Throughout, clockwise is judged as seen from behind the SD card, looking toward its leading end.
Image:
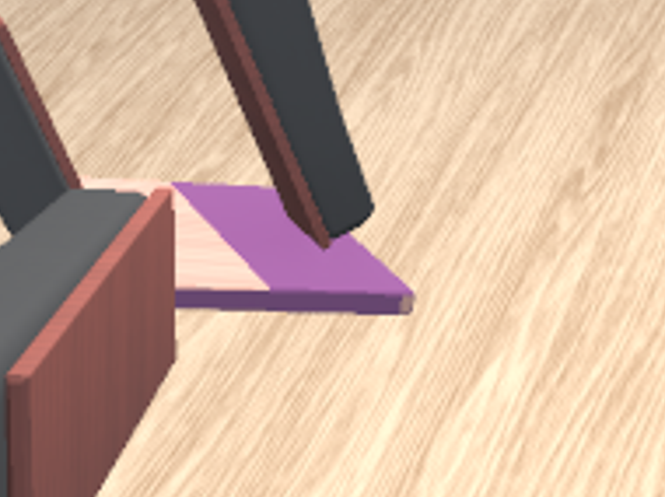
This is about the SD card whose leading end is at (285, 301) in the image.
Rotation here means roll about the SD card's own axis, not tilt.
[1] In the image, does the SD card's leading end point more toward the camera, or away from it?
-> Toward
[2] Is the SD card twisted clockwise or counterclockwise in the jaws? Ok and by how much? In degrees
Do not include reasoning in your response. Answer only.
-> Counterclockwise, 32°
